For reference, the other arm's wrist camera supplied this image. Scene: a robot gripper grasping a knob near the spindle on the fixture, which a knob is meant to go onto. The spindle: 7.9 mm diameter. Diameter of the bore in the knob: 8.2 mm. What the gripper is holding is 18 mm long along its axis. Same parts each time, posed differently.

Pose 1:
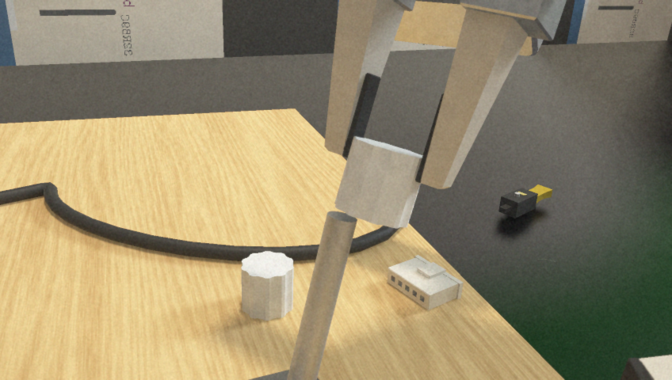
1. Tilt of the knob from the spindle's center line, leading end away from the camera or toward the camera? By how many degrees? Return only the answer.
Toward, 5°
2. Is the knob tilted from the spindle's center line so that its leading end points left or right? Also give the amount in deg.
Left, 2°
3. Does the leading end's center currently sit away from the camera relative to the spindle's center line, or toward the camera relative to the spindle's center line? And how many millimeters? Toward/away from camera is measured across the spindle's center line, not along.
Away, 1.3 mm
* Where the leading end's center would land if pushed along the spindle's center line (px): [368, 221]
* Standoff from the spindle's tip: 1.9 mm

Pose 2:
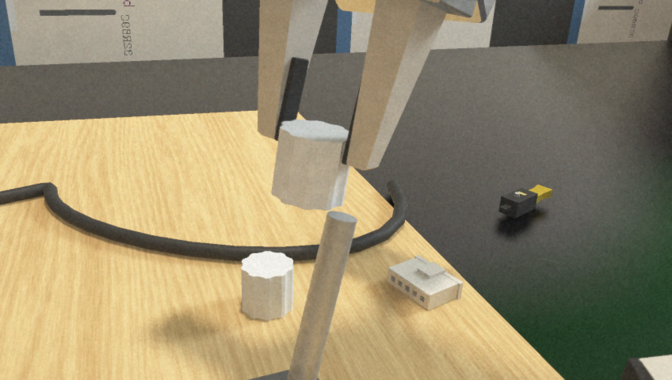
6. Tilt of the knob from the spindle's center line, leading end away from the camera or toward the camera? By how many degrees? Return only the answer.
Away, 7°
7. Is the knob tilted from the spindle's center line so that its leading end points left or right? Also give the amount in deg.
Right, 4°
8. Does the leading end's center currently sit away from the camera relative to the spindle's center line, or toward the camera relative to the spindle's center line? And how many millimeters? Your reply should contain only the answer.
Away, 6.7 mm
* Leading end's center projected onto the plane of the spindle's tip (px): [306, 200]
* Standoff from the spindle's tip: 1.5 mm

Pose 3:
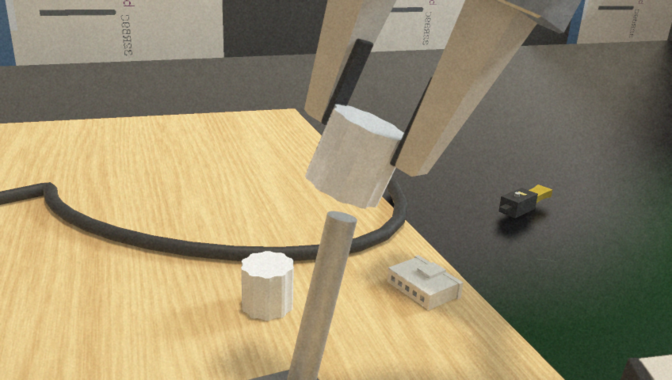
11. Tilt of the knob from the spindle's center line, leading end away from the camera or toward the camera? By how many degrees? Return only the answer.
Away, 5°
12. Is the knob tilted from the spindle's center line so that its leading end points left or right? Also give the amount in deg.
Left, 10°
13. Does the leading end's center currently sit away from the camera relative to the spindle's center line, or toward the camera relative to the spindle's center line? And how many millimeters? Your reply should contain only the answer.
Toward, 3.6 mm
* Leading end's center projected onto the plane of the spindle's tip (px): [334, 218]
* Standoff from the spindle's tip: 8.0 mm

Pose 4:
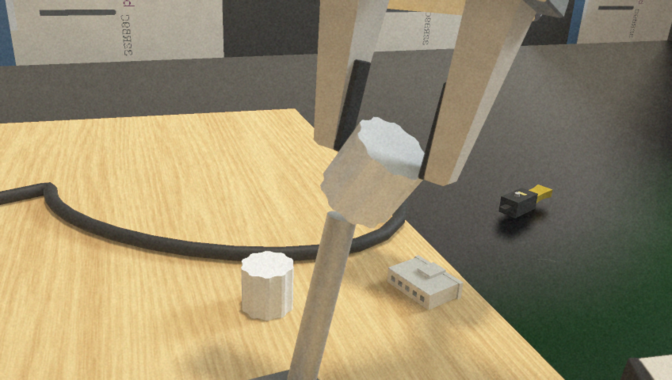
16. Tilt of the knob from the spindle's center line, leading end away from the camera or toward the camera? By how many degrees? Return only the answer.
Away, 25°
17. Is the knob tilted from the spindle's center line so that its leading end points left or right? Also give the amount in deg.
Left, 19°
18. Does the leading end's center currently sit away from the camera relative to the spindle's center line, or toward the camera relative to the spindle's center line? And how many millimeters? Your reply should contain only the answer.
Toward, 2.8 mm
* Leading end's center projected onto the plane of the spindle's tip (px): [348, 221]
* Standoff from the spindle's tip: 6.6 mm

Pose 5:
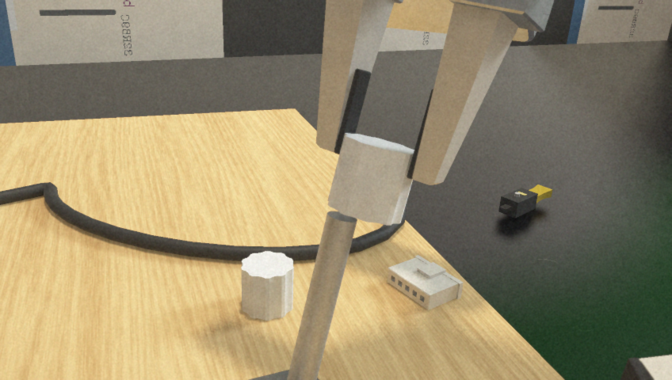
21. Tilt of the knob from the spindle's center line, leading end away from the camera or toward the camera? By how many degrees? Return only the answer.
Toward, 2°
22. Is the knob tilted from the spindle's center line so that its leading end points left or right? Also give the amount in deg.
Left, 1°
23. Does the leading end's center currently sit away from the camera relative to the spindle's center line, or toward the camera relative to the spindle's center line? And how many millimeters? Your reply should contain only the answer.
Away, 1.1 mm
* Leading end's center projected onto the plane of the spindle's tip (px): [361, 220]
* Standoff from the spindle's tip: 2.4 mm
